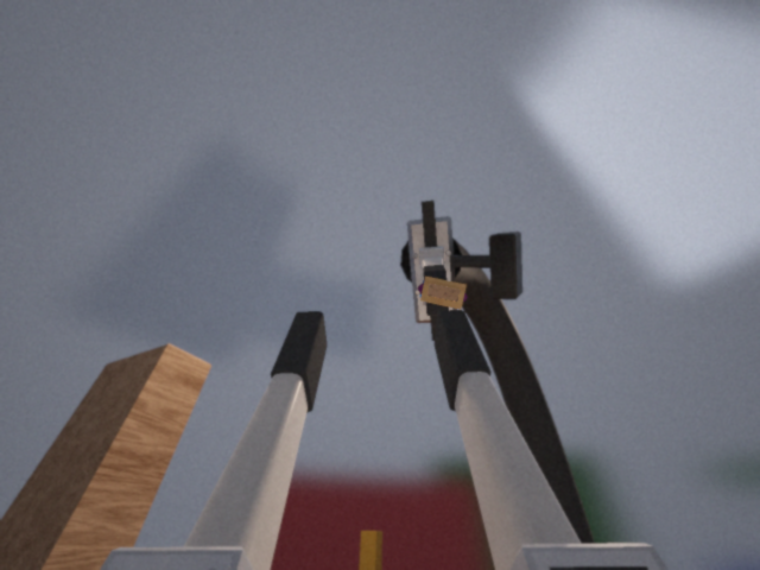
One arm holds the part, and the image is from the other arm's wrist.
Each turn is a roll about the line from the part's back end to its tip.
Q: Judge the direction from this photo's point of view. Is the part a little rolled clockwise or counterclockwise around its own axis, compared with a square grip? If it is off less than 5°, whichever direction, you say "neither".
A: Clockwise
